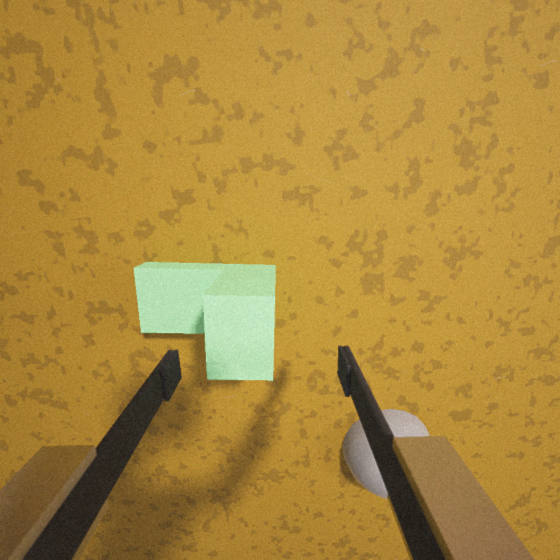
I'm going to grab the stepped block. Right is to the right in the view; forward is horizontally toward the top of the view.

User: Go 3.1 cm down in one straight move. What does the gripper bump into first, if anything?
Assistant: Nothing
